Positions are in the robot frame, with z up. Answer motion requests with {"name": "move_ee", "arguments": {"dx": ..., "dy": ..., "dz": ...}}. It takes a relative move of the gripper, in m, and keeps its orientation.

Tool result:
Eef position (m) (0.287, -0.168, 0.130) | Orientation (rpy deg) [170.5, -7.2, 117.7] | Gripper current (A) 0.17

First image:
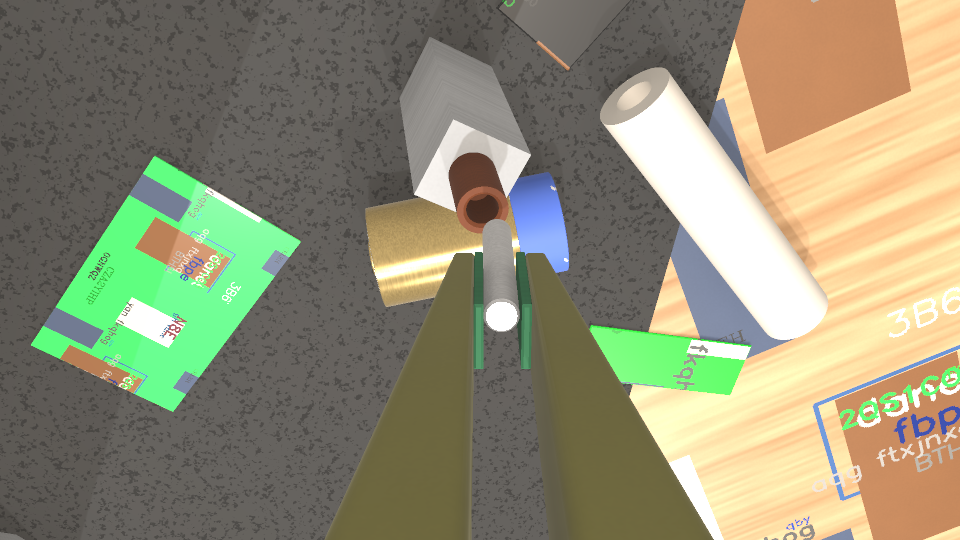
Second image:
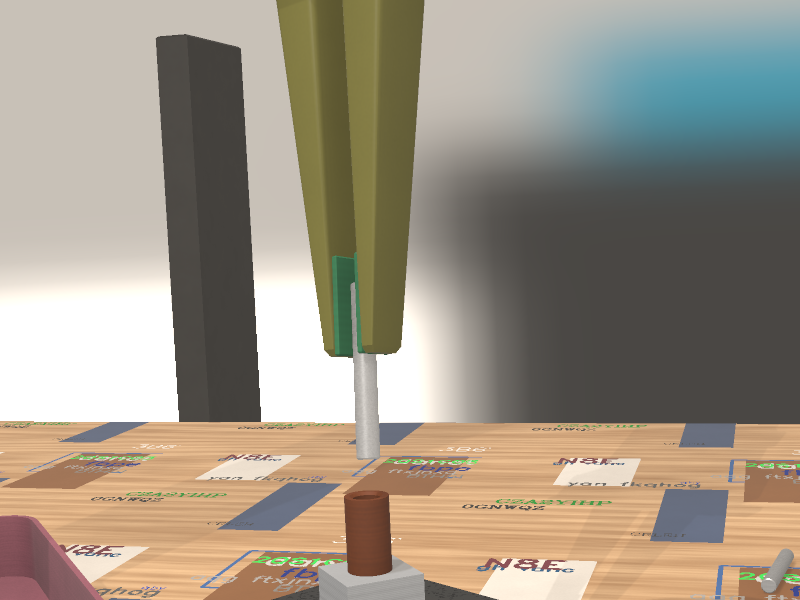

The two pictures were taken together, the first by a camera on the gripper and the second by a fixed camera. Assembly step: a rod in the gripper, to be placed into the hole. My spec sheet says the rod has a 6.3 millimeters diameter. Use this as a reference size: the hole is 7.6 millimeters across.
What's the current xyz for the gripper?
(0.287, -0.168, 0.130)
